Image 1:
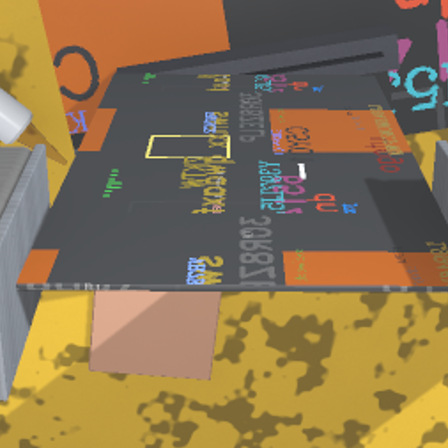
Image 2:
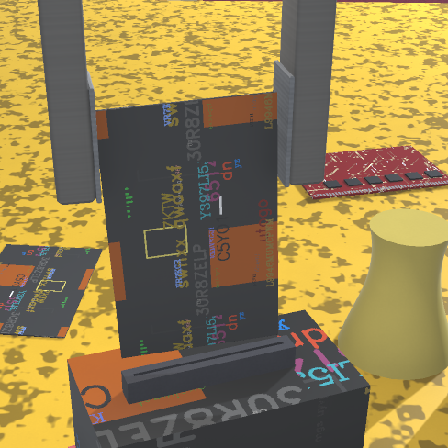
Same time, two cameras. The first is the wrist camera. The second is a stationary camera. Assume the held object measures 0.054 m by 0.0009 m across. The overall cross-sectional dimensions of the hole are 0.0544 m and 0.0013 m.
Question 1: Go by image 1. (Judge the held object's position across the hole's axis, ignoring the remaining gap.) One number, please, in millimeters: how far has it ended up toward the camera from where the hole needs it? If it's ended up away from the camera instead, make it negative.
+1.6 mm
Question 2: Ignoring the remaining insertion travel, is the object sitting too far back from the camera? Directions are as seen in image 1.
No.
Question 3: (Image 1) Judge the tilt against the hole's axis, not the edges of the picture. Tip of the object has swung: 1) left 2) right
2
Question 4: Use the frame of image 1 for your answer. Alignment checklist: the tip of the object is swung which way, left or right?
right
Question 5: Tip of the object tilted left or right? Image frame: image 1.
Right
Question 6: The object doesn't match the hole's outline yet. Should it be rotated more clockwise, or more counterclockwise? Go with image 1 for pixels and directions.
It should be rotated more counterclockwise.
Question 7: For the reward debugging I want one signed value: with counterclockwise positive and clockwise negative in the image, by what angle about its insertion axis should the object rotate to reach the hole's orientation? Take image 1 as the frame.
9.0°
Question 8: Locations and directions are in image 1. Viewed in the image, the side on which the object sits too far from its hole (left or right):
Left
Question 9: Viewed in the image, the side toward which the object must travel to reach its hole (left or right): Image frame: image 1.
Right
